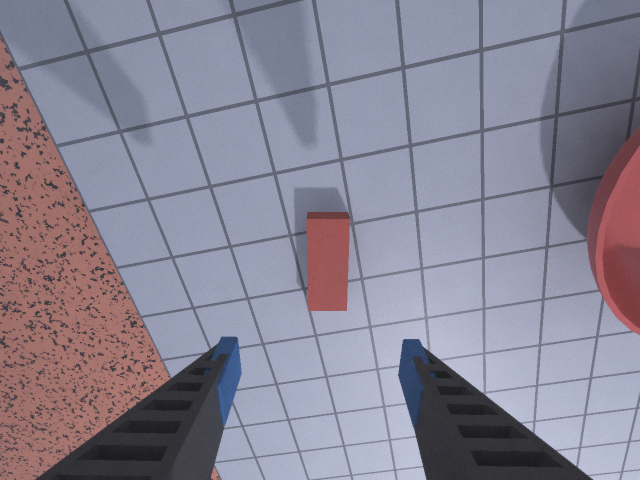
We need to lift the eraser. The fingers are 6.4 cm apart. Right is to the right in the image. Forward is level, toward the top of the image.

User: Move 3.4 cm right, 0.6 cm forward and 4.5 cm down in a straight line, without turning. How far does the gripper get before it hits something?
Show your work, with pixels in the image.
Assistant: Path of the gripper's tip: (320, 356) to (384, 287)
Height above the table: 7.2 cm to 2.7 cm
Nothing is in the way.
Answer: All the way
